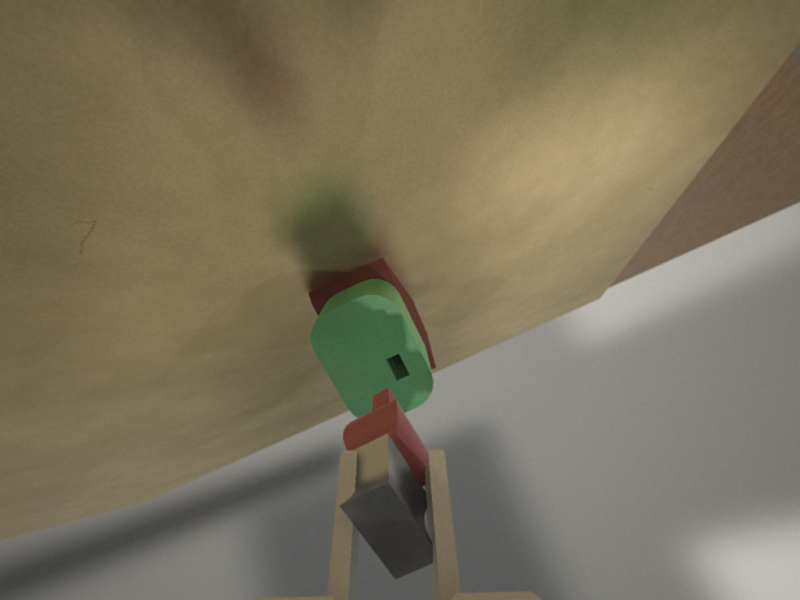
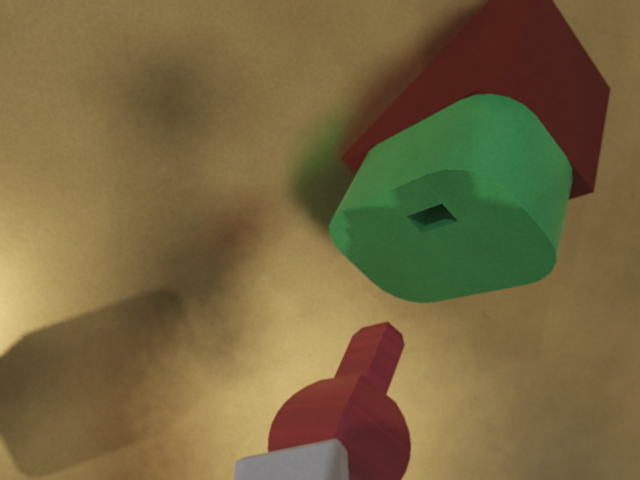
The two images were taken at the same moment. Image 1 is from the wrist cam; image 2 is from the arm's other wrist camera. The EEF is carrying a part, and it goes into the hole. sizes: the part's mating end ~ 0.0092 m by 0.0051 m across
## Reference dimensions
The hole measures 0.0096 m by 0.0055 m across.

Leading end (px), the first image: (388, 399)
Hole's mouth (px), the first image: (397, 367)
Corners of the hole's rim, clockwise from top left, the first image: (385, 359), (398, 353), (410, 374), (396, 380)
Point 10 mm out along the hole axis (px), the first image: (398, 380)
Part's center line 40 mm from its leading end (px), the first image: (391, 514)
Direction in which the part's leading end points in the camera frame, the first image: [-0.04, -0.29, 0.96]
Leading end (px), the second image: (381, 330)
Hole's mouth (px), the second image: (431, 218)
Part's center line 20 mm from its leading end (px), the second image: (341, 430)
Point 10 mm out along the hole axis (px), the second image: (417, 255)
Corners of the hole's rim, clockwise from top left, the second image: (406, 216), (442, 203), (458, 221), (422, 233)
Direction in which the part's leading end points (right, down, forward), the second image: [0.40, -0.72, 0.57]
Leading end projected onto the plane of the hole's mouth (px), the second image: (422, 229)
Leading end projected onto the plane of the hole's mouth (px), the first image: (388, 360)

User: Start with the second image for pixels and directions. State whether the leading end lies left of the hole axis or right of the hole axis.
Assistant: Left

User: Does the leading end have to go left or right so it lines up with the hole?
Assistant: Right

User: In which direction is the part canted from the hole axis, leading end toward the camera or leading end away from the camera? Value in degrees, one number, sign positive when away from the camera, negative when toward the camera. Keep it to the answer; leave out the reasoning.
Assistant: +1

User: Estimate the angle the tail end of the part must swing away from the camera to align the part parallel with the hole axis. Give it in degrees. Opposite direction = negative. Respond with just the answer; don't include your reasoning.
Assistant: +1

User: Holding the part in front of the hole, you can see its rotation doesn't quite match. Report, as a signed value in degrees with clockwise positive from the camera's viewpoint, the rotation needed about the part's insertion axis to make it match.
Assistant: +3 degrees

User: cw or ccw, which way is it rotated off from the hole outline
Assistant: ccw

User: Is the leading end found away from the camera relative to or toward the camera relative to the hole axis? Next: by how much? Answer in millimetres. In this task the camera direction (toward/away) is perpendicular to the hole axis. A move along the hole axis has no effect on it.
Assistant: Away, 4 mm

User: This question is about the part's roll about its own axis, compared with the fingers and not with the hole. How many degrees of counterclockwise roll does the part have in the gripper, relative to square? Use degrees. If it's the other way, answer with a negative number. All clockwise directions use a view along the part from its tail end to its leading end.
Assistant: +28

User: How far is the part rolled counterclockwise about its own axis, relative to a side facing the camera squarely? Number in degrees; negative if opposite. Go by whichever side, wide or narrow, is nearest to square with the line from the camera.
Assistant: -34

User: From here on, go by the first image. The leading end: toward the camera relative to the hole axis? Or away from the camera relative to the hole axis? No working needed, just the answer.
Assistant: Toward
